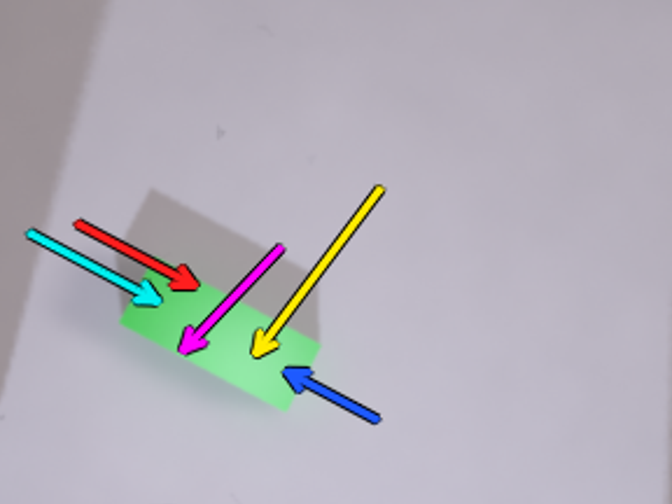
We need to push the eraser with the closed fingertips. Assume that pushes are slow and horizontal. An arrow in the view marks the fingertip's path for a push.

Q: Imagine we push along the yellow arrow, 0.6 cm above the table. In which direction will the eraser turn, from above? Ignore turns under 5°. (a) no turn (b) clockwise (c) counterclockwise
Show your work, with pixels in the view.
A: The push goes from (379, 189) to (256, 353).
In the view, it goes mostly down.
The center of mass is at (220, 335).
The push's line passes right of the center of mass.
Pushing down, right of the center of mass, turns it clockwise.
Answer: b
